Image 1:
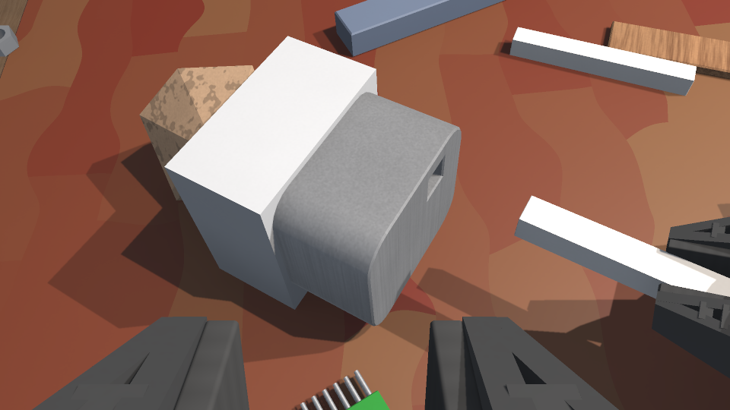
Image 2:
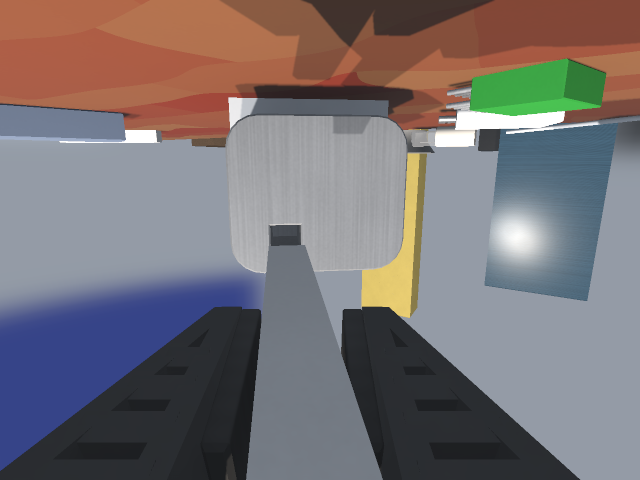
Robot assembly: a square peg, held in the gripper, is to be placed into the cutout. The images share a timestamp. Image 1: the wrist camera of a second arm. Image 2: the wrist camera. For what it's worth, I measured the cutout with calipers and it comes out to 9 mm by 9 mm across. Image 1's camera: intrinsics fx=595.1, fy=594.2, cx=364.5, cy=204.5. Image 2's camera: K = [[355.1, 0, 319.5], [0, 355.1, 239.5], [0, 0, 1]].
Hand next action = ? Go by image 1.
It's lined up and straight, so slide it straight in.
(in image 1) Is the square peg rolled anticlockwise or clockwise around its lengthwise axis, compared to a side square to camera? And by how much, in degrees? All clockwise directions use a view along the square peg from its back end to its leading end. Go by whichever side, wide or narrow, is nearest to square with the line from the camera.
Clockwise, 34 degrees
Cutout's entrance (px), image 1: (436, 178)
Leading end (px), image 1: (522, 215)
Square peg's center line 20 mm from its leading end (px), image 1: (598, 248)
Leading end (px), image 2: (287, 262)
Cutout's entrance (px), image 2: (285, 240)
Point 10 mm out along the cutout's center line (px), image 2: (286, 248)
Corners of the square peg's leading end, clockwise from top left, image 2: (268, 245), (305, 244), (305, 279), (269, 280)
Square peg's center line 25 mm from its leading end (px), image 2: (291, 307)
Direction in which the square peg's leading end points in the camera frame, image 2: [-0.12, -0.22, 0.97]
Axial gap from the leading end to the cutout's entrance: 25 mm
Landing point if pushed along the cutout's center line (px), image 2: (285, 239)
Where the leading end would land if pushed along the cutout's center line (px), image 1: (436, 178)
